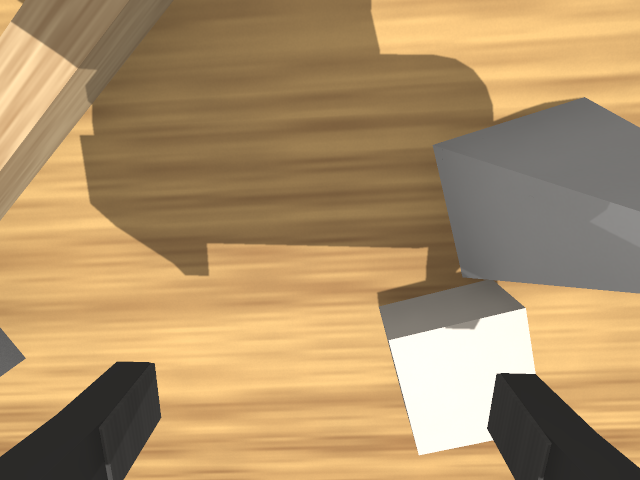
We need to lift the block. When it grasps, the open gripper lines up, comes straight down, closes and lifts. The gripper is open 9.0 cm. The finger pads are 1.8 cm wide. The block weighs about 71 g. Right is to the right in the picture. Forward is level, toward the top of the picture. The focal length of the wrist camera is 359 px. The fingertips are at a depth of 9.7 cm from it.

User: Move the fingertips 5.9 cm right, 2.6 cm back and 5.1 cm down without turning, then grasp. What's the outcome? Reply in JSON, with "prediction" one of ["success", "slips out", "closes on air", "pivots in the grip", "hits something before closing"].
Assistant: {"prediction": "success"}

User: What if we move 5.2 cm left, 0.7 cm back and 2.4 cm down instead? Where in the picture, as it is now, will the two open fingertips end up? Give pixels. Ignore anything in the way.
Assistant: (43, 359) and (303, 367)

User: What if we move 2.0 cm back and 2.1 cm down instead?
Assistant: (193, 397) and (456, 406)
